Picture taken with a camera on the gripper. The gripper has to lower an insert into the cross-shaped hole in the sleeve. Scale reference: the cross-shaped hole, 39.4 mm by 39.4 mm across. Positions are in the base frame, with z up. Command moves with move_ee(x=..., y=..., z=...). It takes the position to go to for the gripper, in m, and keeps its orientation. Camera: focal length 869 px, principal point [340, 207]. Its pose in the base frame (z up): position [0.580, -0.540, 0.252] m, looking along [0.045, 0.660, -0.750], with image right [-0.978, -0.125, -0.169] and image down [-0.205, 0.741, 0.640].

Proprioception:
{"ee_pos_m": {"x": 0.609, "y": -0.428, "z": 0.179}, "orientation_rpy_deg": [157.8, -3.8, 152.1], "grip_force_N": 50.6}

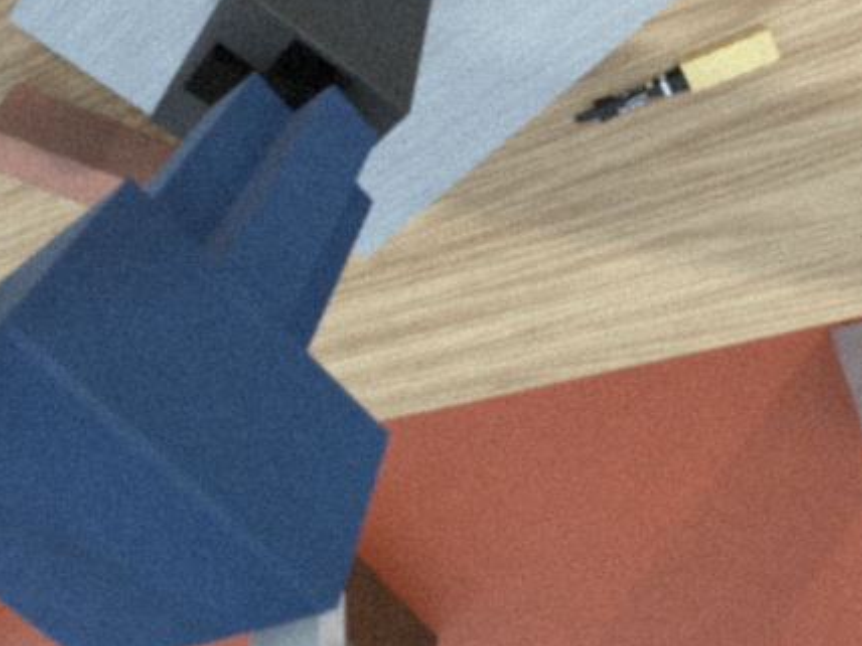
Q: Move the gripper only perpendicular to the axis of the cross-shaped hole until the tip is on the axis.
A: move_ee(x=0.615, y=-0.432, z=0.179)
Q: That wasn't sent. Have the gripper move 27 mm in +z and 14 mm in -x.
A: move_ee(x=0.595, y=-0.428, z=0.206)
